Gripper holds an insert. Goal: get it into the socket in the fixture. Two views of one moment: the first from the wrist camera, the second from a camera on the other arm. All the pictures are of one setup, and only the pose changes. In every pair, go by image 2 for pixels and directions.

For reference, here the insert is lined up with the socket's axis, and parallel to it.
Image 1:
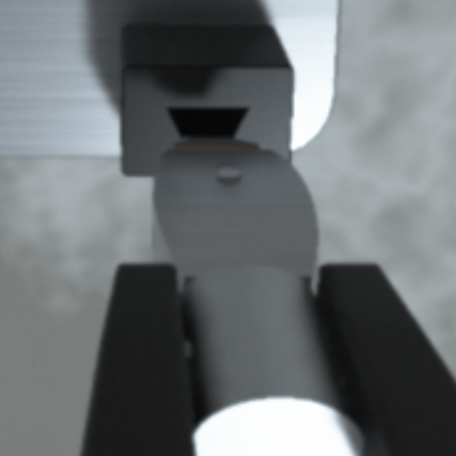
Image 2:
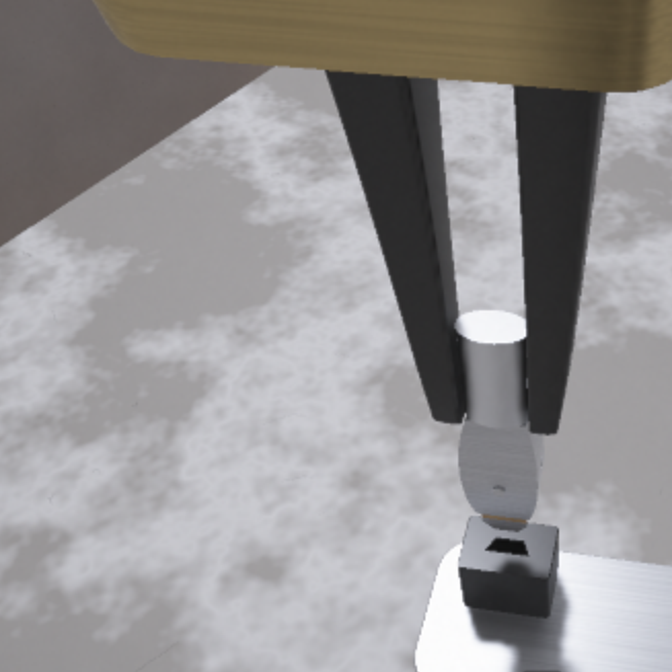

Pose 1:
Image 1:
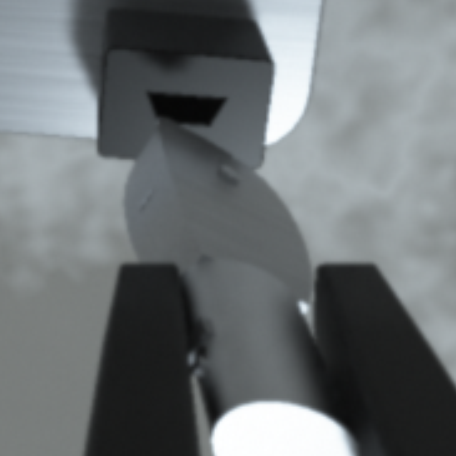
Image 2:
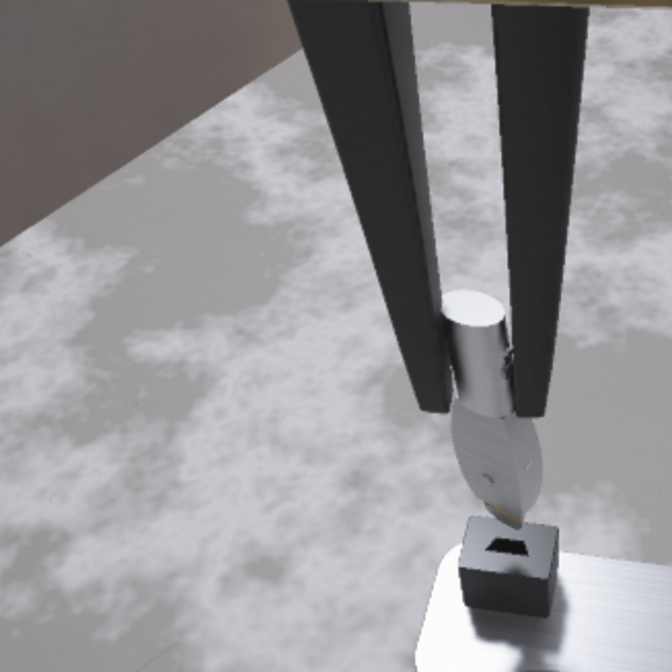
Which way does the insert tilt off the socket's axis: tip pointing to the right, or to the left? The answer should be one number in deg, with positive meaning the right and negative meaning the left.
4

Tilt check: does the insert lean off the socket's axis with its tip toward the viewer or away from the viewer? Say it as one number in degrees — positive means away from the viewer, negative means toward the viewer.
-3

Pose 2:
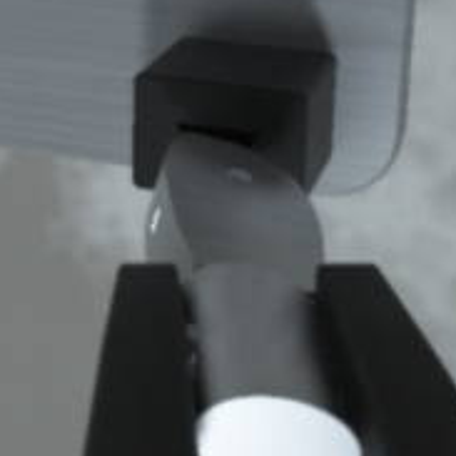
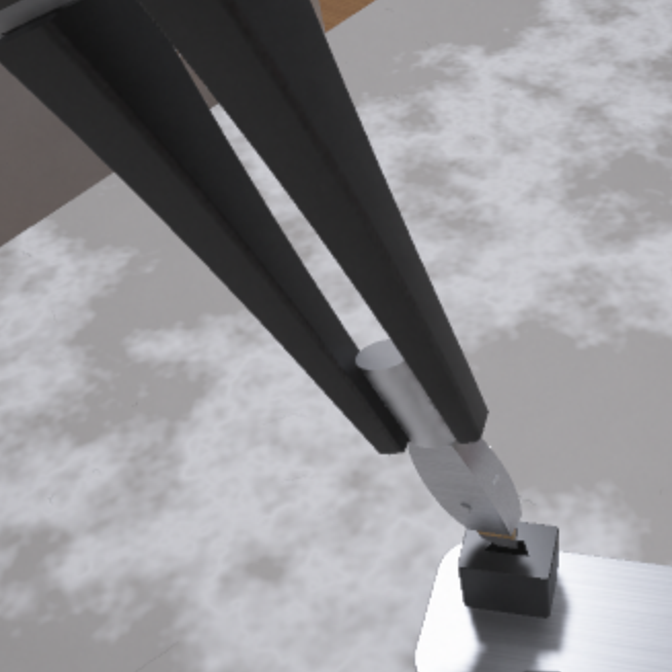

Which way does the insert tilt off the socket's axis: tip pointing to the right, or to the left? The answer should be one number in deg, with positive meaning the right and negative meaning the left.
20

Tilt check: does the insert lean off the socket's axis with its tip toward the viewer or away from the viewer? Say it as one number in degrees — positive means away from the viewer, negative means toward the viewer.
-7

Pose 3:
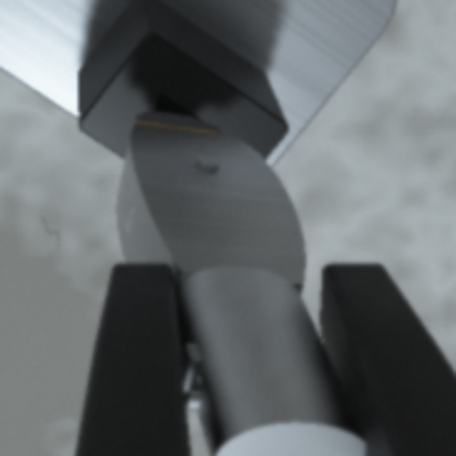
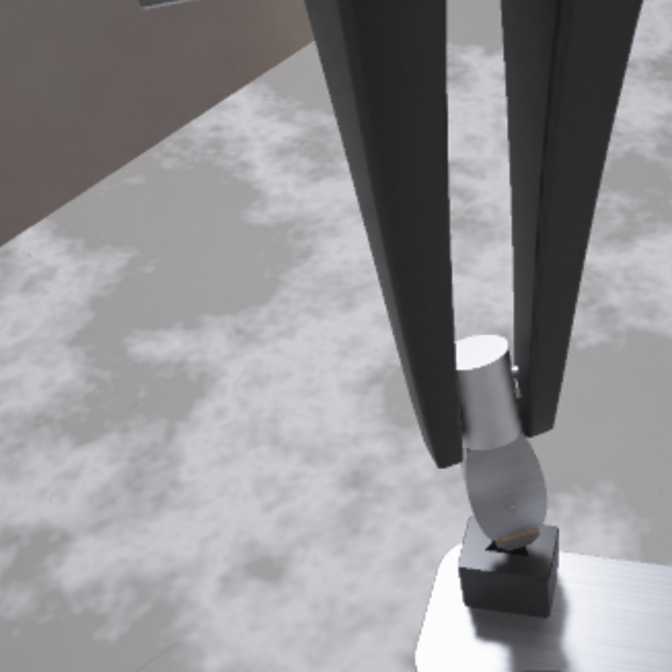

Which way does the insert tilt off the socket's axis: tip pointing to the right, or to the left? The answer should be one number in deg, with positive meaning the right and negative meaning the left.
6

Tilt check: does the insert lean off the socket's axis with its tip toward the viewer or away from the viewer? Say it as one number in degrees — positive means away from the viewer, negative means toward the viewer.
-2
